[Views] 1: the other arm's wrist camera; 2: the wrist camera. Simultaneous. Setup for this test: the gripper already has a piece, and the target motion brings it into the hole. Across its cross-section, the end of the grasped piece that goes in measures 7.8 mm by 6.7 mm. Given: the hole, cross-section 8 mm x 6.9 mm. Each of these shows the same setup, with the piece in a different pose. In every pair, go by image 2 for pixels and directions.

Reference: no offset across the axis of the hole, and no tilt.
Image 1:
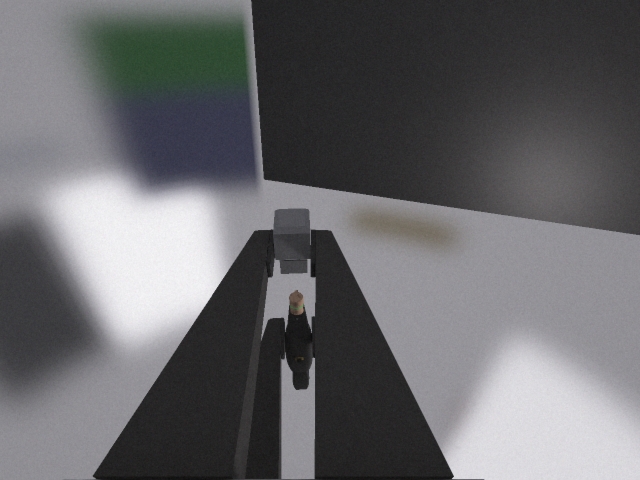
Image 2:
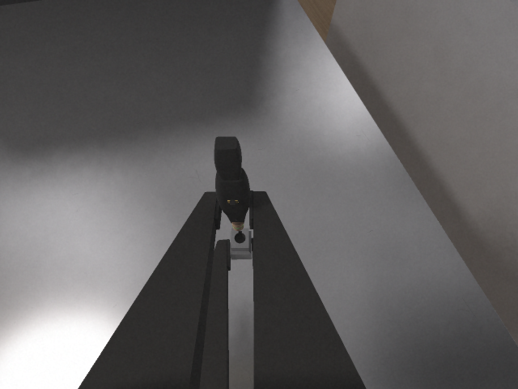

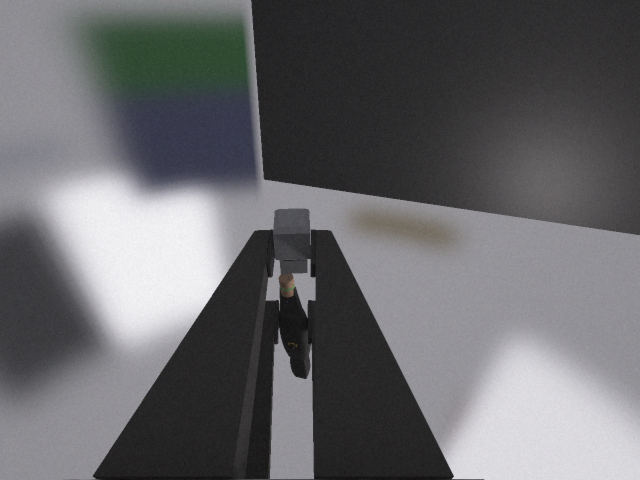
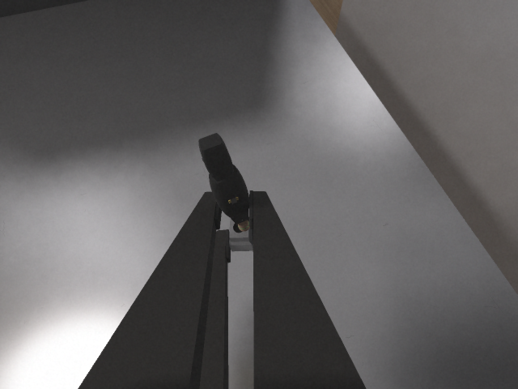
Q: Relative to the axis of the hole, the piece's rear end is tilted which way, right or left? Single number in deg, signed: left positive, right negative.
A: 3
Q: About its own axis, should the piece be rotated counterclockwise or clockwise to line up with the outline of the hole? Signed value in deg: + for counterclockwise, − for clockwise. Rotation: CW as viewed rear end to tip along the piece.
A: -20
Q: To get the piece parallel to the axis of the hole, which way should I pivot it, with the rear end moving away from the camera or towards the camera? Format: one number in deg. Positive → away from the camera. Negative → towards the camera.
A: -1
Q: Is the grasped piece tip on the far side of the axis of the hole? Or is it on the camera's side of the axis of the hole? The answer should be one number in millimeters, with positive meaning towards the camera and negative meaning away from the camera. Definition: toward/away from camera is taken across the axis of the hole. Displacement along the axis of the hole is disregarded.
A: 3.0
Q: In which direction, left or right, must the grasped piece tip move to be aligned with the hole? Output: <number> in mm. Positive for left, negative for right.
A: 3.2
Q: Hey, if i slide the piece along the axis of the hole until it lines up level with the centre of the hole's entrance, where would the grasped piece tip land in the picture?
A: (245, 230)

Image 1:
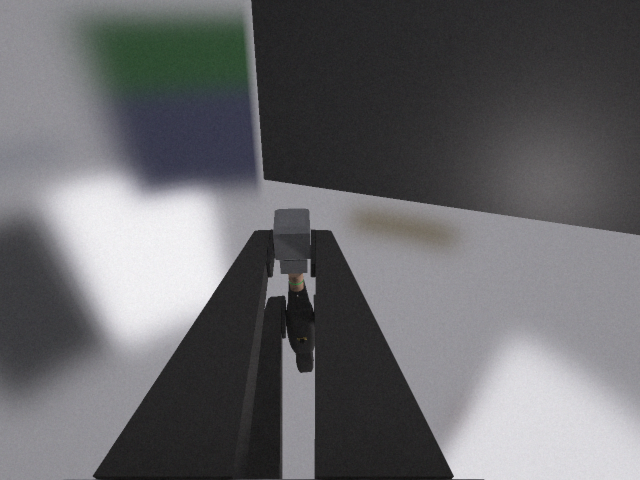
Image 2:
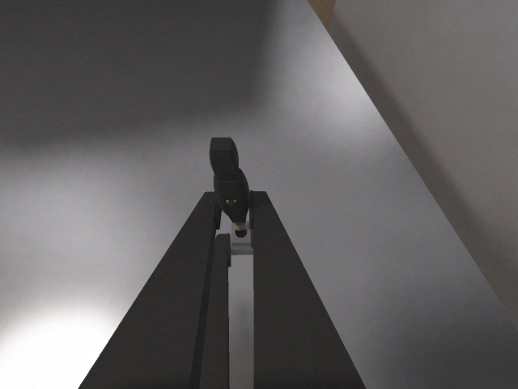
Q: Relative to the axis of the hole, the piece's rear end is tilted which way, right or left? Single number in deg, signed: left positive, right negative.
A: 2
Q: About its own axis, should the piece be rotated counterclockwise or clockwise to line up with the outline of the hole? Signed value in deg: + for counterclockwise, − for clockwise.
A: 2
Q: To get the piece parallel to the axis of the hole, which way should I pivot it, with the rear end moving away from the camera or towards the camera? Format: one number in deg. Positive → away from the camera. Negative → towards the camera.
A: -1
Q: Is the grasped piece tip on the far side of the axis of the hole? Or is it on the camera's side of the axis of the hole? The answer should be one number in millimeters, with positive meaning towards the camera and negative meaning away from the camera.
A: -1.5
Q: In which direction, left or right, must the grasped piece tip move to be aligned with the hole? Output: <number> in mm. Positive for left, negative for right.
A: 0.0
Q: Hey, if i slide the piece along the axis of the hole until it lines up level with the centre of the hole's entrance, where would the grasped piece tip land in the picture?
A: (240, 229)

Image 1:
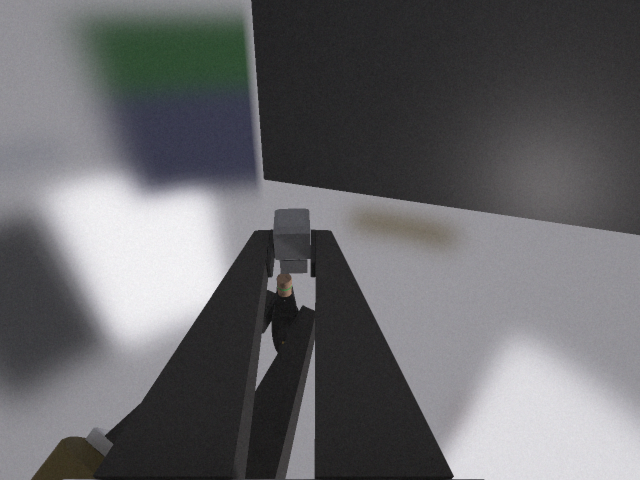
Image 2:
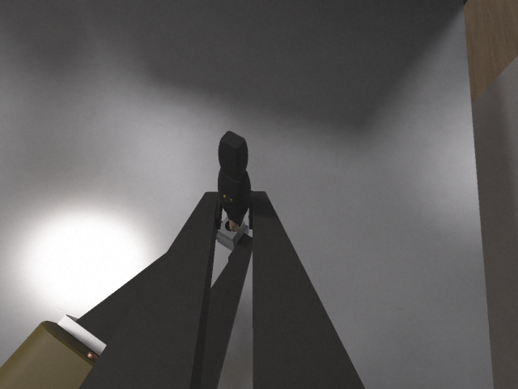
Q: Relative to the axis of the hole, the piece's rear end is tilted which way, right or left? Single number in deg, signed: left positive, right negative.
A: -3
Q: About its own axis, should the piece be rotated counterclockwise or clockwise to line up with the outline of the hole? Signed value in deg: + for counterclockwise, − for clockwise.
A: -1
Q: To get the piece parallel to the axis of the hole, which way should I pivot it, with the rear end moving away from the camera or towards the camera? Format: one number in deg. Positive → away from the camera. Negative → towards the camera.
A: -1
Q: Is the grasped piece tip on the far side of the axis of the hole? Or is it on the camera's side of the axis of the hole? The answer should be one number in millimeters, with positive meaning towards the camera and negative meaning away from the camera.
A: 4.2
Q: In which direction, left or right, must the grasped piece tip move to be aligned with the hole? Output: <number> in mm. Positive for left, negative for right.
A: 2.5
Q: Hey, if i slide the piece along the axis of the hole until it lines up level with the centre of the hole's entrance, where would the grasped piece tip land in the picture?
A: (236, 231)

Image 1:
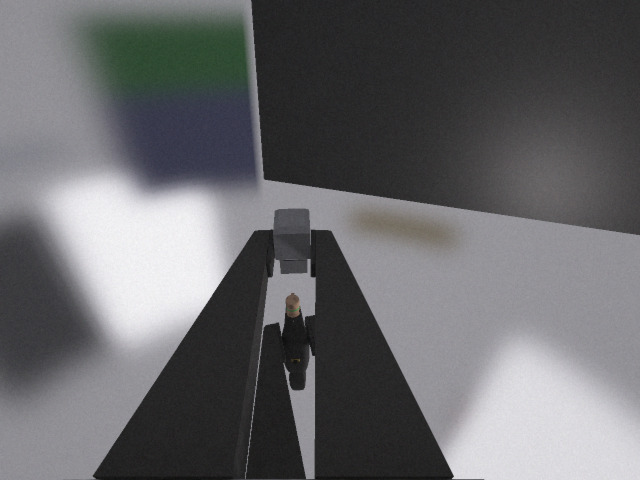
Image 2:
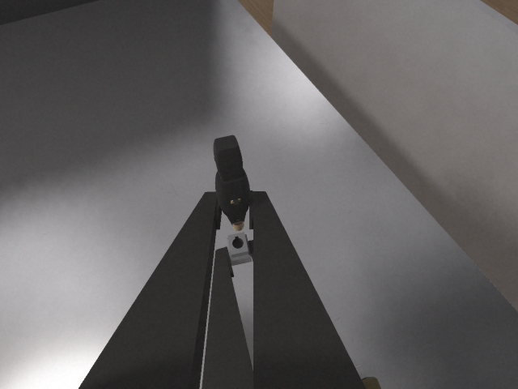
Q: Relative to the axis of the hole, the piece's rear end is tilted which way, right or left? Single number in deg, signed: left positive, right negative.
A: 0
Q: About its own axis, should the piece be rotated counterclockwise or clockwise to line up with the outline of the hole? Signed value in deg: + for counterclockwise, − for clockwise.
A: -2
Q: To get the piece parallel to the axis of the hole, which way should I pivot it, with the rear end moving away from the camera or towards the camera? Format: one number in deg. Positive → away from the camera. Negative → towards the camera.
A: 0
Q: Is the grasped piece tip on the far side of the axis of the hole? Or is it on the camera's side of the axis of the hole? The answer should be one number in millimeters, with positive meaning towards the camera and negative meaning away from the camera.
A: -1.9
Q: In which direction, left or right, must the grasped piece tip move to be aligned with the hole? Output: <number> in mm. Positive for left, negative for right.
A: 1.9
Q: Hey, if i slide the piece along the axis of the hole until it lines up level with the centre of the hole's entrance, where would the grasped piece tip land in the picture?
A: (240, 239)
